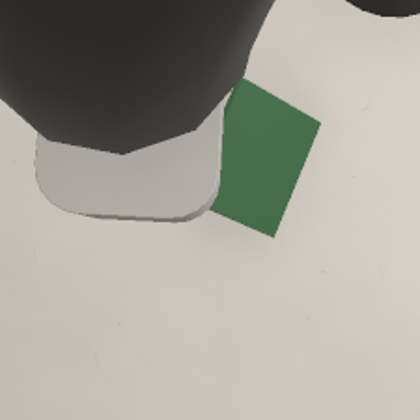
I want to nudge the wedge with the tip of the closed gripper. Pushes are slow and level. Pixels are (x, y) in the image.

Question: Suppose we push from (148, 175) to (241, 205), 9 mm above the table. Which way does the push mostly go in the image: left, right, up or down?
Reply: right

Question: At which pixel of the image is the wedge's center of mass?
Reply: (244, 154)

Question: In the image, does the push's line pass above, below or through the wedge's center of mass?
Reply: Below it

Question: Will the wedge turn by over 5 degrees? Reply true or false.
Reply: true
